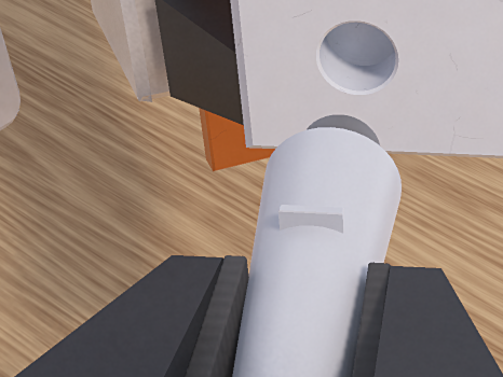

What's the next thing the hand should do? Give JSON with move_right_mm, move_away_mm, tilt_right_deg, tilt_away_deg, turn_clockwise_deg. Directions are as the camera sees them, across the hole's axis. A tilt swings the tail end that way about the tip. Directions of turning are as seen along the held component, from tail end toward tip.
{"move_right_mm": -0.1, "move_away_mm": 0.0, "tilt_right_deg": 0, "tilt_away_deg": 0, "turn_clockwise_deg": 0}

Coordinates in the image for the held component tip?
(341, 146)

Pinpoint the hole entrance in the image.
(357, 58)

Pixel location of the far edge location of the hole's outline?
(350, 91)

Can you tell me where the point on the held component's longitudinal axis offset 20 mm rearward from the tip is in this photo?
(316, 267)

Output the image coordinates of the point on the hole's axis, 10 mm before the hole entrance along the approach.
(349, 99)

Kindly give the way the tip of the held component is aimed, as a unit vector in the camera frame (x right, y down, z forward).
[0.04, -0.61, 0.79]

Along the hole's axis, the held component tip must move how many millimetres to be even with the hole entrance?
20 mm

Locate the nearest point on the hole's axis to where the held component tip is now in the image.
(340, 146)

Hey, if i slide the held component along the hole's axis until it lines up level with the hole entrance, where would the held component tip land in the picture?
(358, 59)
